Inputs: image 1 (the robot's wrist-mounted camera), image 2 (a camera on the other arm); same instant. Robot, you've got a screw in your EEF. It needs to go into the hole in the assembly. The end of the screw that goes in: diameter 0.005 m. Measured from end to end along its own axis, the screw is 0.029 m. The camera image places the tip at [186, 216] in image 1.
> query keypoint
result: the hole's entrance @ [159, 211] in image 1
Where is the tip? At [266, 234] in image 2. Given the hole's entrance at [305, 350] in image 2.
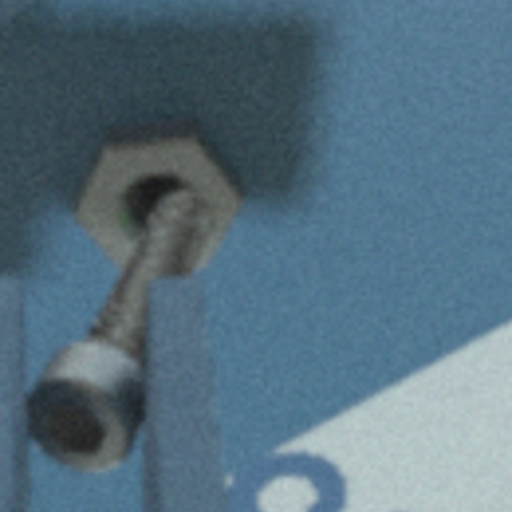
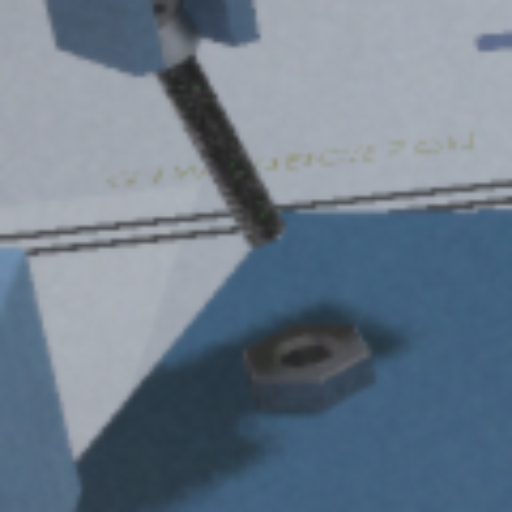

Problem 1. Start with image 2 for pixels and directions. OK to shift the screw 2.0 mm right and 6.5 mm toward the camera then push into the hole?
Not yet. Swing the screw's tail end 16 deg right and 8 deg away from the camera, pivoting on its tip. Then make that move, and slide it straight in.
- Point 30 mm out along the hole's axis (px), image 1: [176, 417]
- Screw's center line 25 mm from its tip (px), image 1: [95, 393]
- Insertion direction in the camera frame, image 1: [0.00, -0.63, 0.77]
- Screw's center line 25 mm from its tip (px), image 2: [166, 49]
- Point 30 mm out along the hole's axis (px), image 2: [260, 100]
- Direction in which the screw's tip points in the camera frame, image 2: [0.33, 0.71, 0.62]
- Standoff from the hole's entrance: 12.2 mm
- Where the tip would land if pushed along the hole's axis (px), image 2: [284, 329]
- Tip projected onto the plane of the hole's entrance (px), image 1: [178, 144]
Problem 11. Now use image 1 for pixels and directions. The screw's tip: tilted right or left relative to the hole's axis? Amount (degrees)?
Right, 17 deg
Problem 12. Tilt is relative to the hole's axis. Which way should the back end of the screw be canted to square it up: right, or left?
It should be canted right.
